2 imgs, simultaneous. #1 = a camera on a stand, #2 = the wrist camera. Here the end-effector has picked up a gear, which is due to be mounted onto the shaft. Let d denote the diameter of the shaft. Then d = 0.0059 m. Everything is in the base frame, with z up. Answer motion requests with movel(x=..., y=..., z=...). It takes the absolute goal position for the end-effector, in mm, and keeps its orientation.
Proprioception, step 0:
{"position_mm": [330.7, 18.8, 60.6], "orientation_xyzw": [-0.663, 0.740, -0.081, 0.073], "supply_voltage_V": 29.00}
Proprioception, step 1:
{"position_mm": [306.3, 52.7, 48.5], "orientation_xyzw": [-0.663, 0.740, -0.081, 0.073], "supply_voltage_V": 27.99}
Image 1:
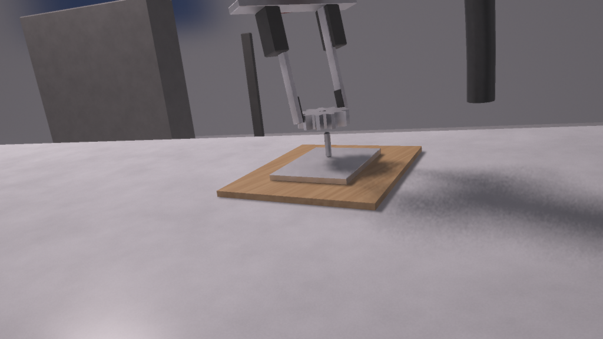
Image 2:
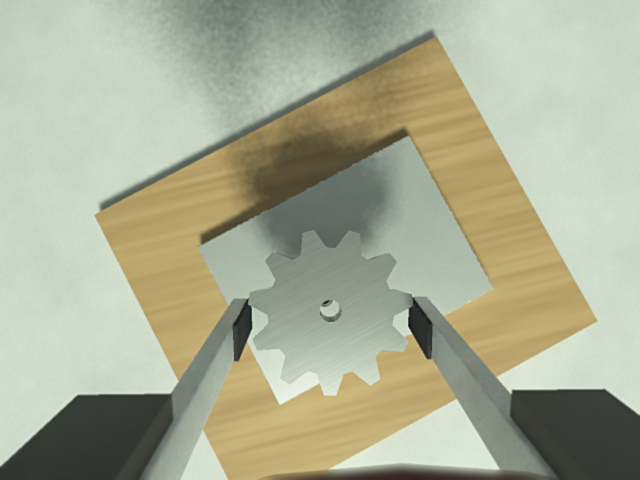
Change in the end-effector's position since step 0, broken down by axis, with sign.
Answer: [-24.4, 33.9, -12.1]
